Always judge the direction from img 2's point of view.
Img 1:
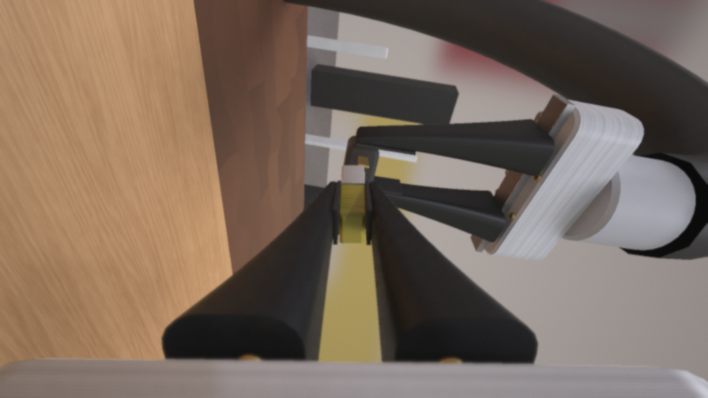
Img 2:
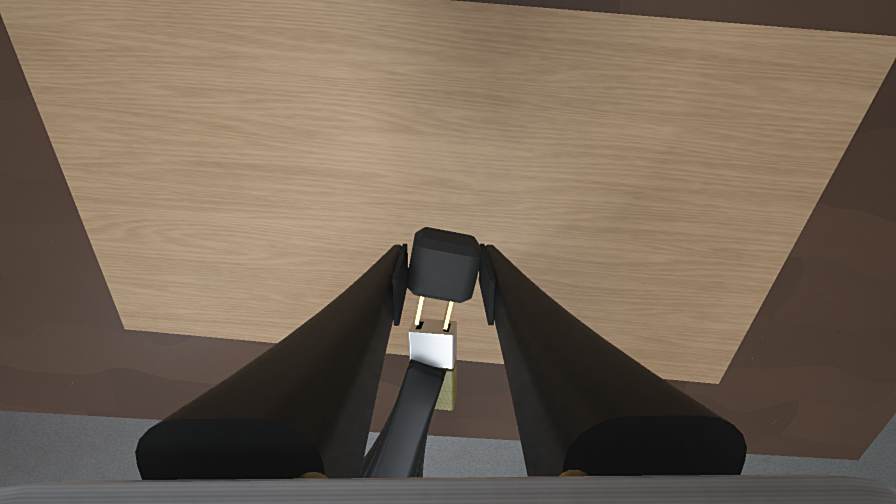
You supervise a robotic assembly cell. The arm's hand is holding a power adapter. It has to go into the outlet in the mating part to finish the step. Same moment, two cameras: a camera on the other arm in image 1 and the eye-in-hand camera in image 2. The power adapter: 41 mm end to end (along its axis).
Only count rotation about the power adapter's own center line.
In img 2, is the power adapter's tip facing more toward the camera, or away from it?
Away
